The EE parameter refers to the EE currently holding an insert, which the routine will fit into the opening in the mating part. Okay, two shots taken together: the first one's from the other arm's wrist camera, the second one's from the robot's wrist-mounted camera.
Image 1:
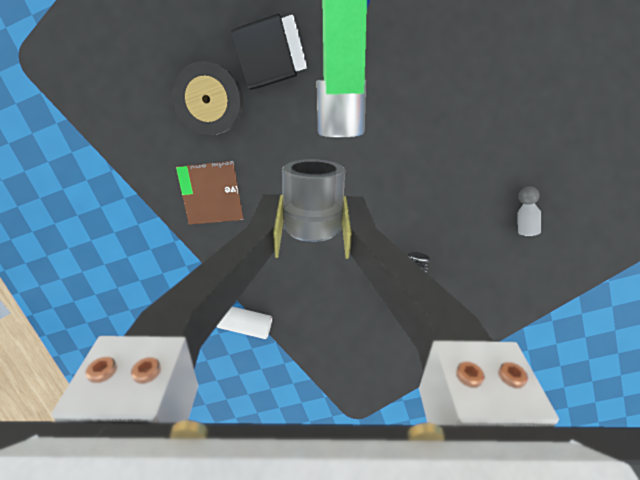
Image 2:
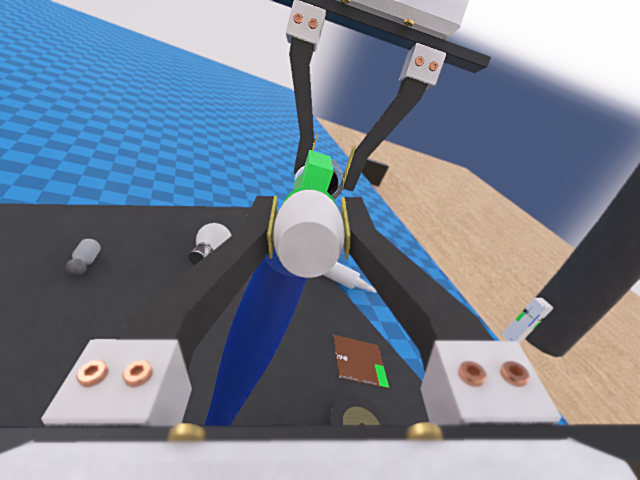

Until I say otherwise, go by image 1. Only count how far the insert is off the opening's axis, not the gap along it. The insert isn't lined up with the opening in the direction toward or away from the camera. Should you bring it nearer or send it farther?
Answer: Farther

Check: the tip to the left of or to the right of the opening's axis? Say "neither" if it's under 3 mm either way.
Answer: right

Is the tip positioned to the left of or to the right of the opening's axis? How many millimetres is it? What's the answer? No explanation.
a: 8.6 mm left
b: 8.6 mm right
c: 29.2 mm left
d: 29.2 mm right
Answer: b

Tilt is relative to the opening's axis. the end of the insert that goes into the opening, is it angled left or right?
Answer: right

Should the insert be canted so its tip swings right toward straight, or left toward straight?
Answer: Left

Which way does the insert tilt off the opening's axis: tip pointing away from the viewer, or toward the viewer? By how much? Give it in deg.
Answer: toward, 3 degrees
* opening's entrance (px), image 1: [313, 167]
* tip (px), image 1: [341, 133]
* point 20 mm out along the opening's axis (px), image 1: [315, 105]
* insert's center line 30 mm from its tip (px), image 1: [341, 26]
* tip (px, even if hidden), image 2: [309, 179]
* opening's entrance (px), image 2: [324, 183]
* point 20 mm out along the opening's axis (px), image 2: [324, 191]
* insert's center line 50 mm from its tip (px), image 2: [309, 211]
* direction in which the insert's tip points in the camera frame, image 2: [-0.02, -0.40, 0.92]
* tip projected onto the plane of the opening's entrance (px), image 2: [310, 175]
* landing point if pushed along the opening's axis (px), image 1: [339, 169]
